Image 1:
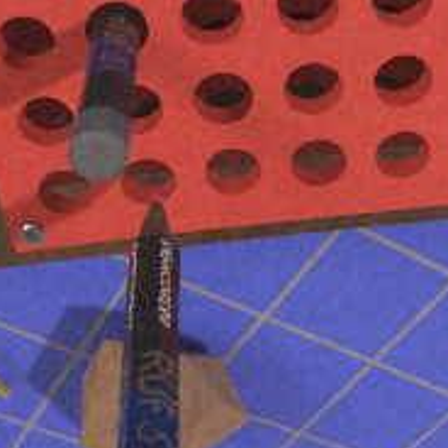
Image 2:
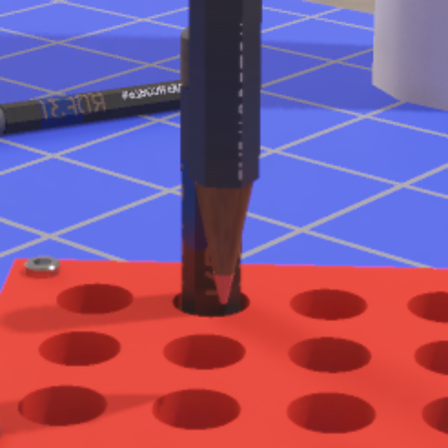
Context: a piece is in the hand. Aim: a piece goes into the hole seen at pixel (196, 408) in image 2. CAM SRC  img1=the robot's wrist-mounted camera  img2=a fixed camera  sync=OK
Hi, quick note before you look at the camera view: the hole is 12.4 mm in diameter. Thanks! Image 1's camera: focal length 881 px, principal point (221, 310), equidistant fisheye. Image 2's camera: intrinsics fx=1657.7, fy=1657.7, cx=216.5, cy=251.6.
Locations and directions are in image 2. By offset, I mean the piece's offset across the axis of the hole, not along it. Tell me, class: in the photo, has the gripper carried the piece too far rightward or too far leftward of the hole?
It has carried it too far rightward.
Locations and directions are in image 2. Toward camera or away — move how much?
6.4 mm toward the camera.
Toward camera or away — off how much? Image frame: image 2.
6.4 mm away from the camera.
